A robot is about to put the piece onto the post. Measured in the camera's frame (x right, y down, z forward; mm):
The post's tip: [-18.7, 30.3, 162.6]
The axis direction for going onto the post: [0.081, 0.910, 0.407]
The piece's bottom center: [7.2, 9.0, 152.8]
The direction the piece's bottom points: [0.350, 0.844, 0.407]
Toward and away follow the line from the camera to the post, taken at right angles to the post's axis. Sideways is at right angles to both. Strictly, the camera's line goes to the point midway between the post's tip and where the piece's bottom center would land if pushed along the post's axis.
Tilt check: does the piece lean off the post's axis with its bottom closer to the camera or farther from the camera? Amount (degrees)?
0°
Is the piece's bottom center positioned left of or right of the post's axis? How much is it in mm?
Right, 27.7 mm
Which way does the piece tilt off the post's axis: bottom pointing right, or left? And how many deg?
Right, 16°
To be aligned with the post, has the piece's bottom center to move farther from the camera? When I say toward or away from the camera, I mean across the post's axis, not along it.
Yes
